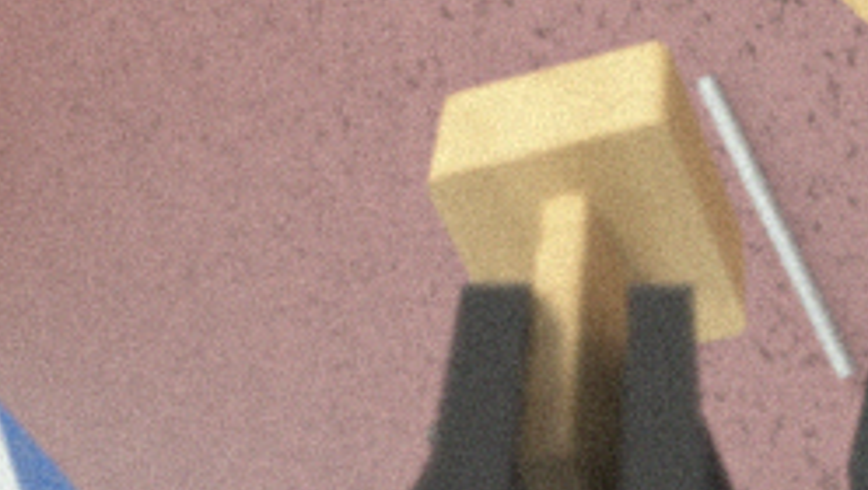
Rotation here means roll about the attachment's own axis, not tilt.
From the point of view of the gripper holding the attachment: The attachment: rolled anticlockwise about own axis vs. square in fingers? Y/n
Yes
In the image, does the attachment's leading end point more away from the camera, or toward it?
Away
